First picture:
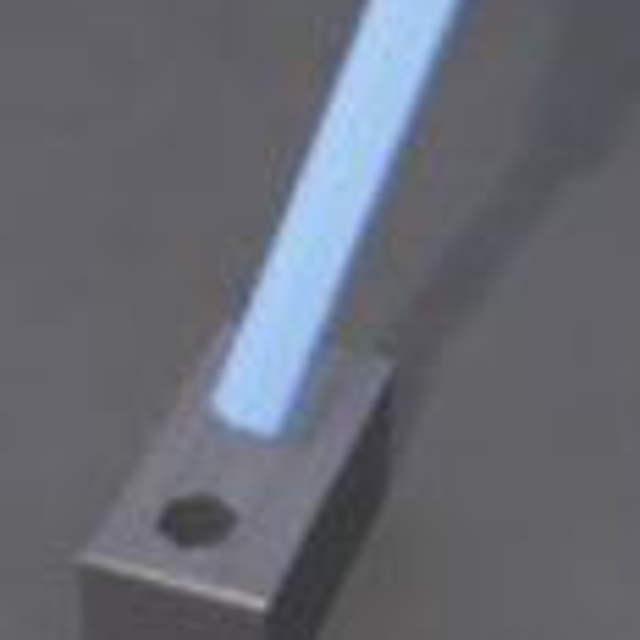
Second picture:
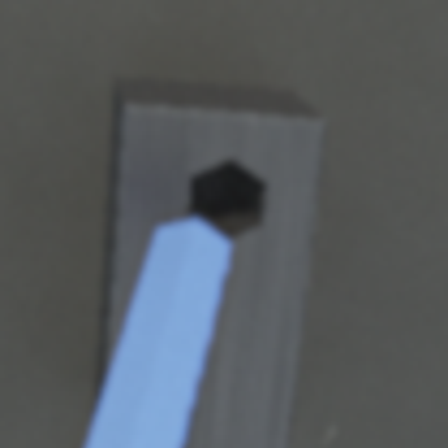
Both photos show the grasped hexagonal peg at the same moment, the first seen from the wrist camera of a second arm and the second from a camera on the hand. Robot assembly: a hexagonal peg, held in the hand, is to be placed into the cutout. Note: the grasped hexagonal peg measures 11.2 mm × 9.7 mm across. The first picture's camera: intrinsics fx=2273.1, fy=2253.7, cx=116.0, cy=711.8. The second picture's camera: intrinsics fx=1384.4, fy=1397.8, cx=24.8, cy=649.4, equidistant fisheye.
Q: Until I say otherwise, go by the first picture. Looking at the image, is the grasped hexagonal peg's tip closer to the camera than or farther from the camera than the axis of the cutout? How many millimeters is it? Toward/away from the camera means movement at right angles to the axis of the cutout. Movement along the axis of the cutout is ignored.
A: 0 mm

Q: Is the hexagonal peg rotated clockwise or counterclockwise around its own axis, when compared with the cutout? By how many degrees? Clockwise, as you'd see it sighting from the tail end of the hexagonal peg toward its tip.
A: Clockwise, 3.3°

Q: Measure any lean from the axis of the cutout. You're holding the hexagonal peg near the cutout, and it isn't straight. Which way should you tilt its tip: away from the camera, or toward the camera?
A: away
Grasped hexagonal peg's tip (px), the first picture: x=248, y=416
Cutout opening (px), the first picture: x=197, y=521
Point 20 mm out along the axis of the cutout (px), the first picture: x=195, y=420
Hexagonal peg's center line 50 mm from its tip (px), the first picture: x=380, y=90
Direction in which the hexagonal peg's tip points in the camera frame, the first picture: [-0.32, 0.80, 0.52]
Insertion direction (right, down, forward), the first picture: [0.04, 0.66, 0.75]
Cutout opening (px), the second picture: x=226, y=200
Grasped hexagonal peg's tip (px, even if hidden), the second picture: x=191, y=251
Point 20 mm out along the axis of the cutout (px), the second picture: x=245, y=234
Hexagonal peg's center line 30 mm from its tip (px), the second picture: x=149, y=399
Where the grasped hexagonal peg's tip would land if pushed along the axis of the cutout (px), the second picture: x=177, y=214
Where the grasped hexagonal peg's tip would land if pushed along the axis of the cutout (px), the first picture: x=247, y=521

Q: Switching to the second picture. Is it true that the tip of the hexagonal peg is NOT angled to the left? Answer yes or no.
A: yes

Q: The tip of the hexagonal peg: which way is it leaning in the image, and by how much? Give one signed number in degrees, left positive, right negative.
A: -13.9°

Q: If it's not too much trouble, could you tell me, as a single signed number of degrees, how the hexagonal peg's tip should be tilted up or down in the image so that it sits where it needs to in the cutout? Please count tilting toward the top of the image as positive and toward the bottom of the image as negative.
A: -20.9°

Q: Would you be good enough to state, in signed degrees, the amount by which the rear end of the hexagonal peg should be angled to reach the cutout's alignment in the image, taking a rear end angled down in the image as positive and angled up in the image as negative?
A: -20.9°

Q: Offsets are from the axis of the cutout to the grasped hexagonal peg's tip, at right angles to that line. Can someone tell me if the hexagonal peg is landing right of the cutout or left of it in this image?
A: It's landing left of it.

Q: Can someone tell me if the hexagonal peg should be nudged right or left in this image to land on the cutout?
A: It should be nudged right.
